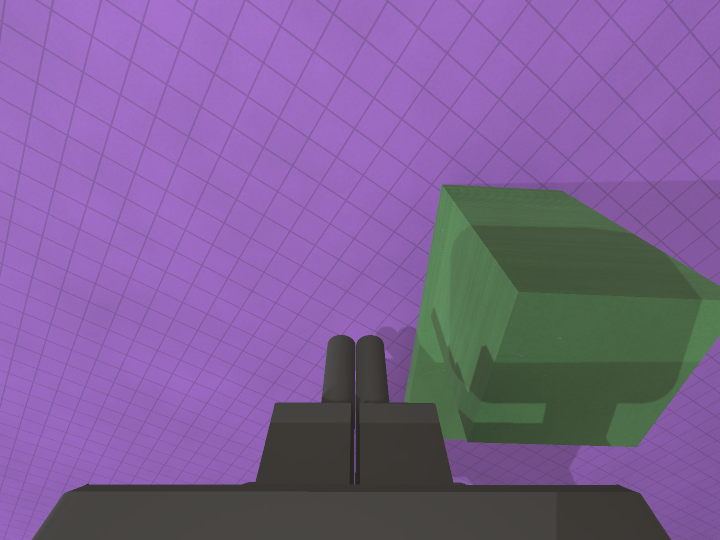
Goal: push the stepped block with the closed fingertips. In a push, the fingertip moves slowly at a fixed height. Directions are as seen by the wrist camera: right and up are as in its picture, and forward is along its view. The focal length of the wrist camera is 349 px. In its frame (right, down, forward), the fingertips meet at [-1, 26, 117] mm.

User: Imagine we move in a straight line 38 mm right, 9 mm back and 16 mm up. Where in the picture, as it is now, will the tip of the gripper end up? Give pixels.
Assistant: [478, 299]

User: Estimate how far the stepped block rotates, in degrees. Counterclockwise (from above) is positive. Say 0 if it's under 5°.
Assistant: -8

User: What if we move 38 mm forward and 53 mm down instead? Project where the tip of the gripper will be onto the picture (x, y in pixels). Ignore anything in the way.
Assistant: [356, 446]

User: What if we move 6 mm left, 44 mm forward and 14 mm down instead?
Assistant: [343, 355]

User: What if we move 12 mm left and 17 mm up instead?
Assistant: [318, 294]
